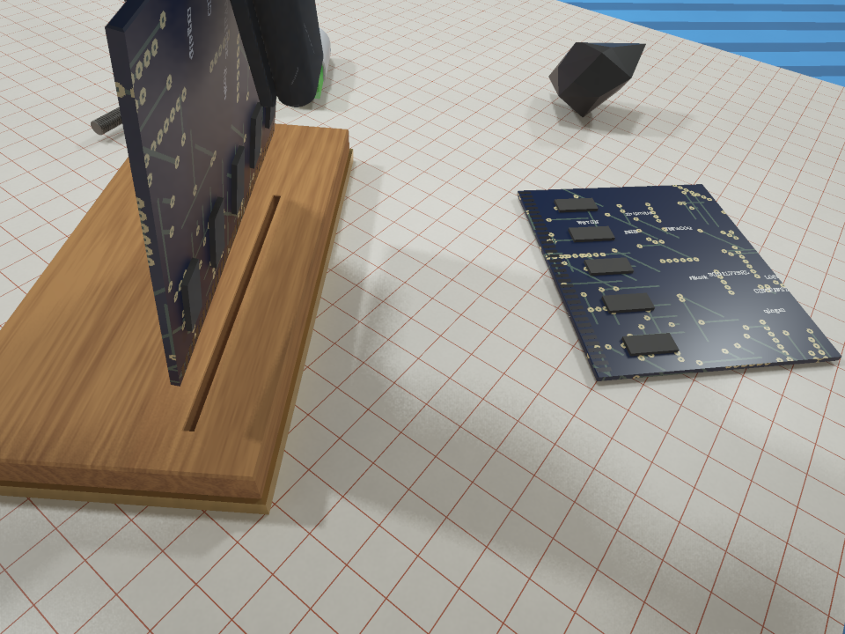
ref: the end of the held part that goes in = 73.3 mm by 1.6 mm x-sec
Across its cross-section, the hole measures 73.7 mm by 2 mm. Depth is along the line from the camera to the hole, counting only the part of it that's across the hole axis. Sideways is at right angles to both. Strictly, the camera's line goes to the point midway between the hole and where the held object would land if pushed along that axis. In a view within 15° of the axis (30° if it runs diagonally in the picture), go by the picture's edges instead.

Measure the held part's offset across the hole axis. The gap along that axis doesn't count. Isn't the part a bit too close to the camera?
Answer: No

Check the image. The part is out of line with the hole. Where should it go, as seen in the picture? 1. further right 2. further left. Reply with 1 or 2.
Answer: 2

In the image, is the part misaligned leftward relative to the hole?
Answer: No

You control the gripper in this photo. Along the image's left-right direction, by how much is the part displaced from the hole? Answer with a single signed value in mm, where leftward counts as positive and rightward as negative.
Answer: -0.9 mm

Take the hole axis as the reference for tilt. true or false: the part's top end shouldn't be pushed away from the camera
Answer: false

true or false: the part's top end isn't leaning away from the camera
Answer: true

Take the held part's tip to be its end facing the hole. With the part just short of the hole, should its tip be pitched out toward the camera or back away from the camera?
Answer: Out toward the camera

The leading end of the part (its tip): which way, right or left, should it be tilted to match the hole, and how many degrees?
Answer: Right, 9°

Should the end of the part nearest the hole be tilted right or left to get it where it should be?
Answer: right

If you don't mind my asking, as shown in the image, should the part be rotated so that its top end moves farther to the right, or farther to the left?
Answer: Its top end should move 9° farther to the left.
